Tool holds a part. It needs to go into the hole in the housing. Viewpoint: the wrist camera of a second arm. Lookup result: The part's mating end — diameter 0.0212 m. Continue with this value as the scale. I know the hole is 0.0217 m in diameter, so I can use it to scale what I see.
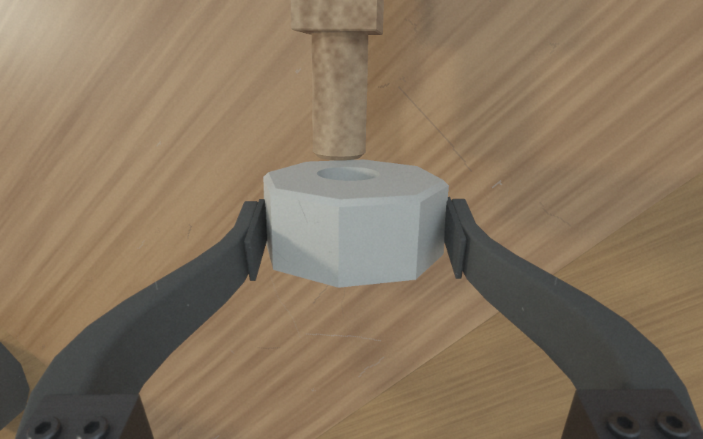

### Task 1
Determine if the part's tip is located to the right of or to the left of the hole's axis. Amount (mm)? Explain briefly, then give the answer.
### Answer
Tip at (339, 156), hole at (348, 173)
Gap along the axis ≈ 0.2 mm
Pushed straight in, it lands at (339, 156)
Its miss has a component of 9.2 px to the left
Scale that way ≈ 2.68 px/mm
Offset = 9.2 / 2.68 = 3.4 mm
=> Left, 3.4 mm
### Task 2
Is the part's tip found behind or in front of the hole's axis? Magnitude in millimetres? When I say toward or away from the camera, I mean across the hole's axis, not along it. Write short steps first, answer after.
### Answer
Tip at (339, 156), hole at (348, 173)
Gap along the axis ≈ 0.2 mm
Pushed straight in, it lands at (339, 156)
Its miss has a component of 16.4 px away from the viewer
Scale that way ≈ 0.54 px/mm
Offset = 16.4 / 0.54 = 30.4 mm
=> Behind, 30.4 mm
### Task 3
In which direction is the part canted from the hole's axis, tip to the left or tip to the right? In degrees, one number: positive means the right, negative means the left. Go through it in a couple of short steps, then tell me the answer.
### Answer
Tip at (339, 156)
50 mm back along its center line: (340, 23)
If it were straight, that would be at (340, 23)
The difference has a component of 0.0 px to the left
At about 2.7 px/mm, that's 0.0 / 2.7 = 0.0 mm
Its rear end leans asin(0.0 / 50) = 0° that way
=> 0
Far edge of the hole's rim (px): (348, 166)
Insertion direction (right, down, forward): [-0.01, 0.95, 0.31]
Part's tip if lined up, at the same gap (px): (348, 172)
